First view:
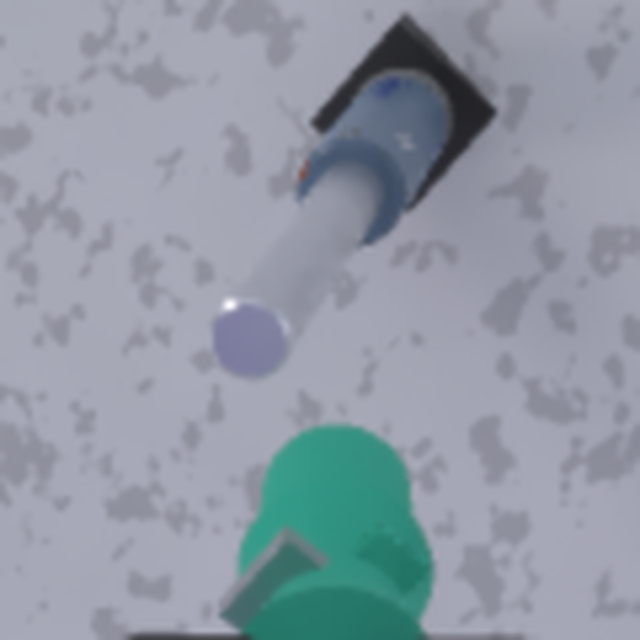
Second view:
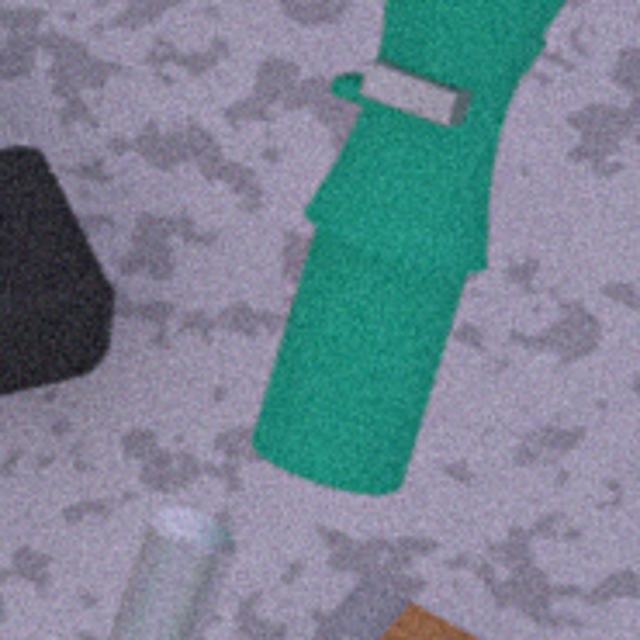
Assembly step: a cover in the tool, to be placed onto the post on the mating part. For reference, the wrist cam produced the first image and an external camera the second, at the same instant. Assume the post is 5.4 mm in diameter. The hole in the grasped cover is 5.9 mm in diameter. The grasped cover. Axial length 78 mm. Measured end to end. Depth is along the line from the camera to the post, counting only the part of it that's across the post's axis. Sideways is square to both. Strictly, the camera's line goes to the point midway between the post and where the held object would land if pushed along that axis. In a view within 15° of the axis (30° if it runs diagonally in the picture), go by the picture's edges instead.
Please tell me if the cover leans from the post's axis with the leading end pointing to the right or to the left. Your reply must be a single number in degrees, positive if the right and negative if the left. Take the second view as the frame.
2.7

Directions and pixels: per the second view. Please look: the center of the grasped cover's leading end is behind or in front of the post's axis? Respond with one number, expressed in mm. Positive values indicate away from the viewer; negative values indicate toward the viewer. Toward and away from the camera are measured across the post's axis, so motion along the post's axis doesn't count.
9

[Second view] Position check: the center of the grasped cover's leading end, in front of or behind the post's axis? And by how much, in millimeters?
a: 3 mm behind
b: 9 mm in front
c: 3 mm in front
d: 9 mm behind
d

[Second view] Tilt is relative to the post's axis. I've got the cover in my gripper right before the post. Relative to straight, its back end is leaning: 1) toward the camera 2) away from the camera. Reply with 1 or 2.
2

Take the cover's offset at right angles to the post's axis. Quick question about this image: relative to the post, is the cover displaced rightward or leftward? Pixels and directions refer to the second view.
It's displaced rightward.
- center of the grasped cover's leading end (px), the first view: [336, 494]
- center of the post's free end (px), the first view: [248, 340]
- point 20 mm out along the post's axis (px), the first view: [187, 429]
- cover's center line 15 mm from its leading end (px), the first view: [335, 575]
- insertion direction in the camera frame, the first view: [0.13, -0.30, 0.95]
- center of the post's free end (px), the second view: [195, 526]
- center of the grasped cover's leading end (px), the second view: [325, 467]
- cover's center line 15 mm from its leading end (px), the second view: [396, 234]
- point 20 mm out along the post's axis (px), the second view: [303, 227]
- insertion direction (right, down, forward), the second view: [-0.27, 0.90, 0.33]
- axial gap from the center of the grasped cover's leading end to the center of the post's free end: 3 mm
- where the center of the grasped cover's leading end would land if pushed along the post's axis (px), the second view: [310, 508]
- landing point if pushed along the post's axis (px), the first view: [342, 481]
